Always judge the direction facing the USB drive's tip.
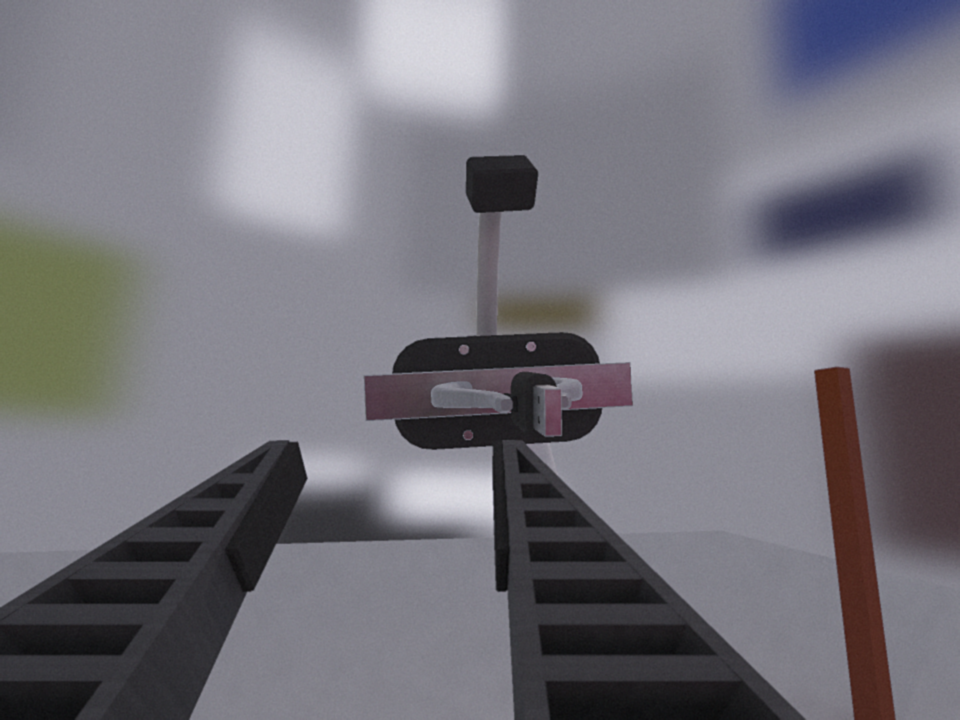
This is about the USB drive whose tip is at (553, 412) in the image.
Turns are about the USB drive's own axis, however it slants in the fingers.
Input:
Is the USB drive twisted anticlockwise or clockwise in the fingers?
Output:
Clockwise
